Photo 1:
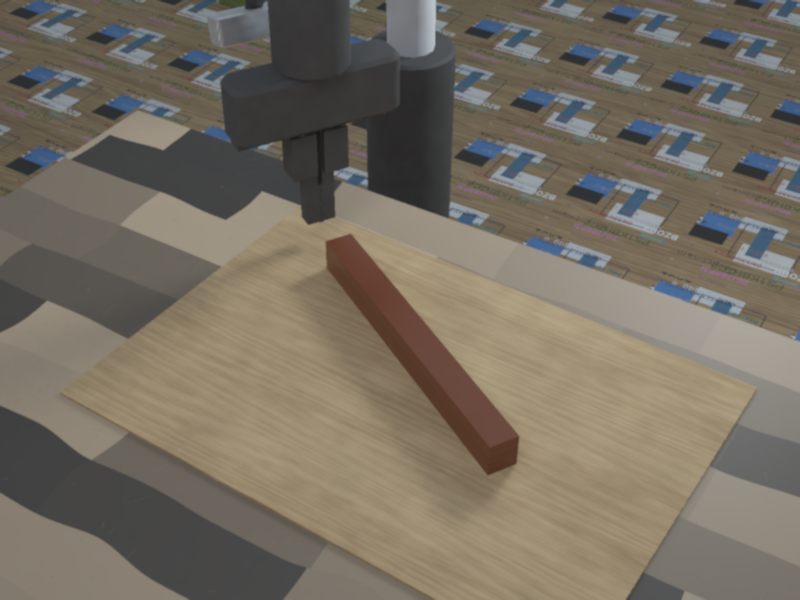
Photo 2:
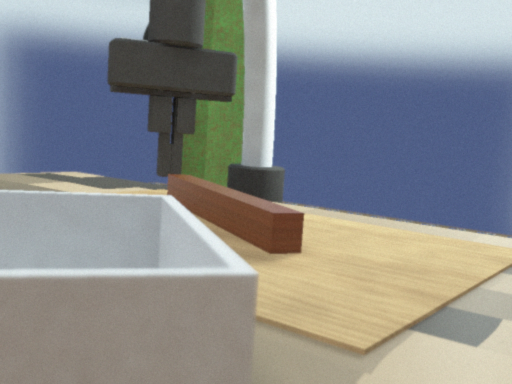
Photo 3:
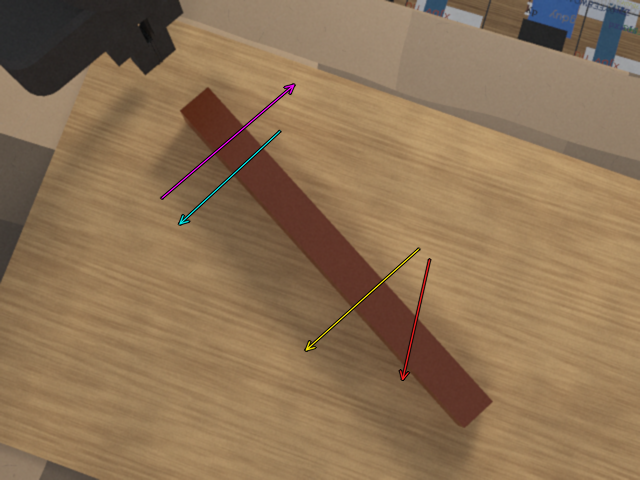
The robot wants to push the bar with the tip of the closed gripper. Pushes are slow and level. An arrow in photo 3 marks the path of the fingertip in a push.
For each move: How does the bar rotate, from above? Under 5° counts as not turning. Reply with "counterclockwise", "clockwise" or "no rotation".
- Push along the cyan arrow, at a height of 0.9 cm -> counterclockwise
